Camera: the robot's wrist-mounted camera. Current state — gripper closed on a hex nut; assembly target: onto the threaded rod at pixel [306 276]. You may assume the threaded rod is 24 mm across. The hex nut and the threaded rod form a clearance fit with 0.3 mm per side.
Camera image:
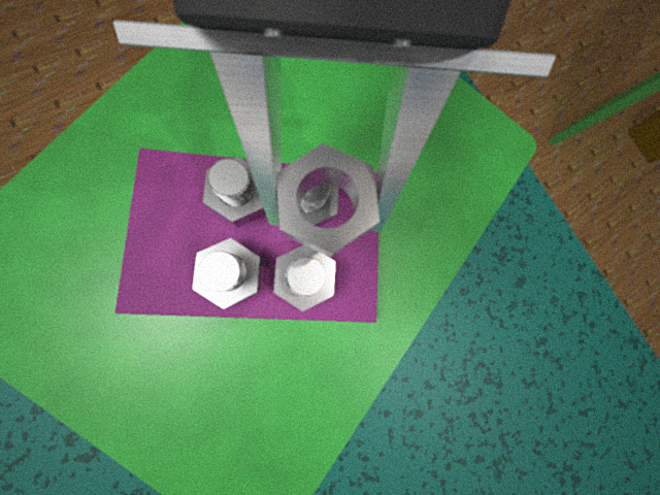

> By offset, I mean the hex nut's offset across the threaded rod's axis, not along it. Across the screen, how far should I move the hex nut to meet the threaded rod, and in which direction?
7 mm to the left
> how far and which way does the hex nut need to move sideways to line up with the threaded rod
7 mm left
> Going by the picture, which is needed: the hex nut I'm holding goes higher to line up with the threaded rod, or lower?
lower
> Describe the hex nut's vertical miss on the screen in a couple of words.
Too far up
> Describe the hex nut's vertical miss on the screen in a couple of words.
Too far up
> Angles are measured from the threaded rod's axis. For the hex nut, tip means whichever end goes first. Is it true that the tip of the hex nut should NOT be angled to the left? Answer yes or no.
no
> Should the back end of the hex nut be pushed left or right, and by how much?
Right, 6.2°
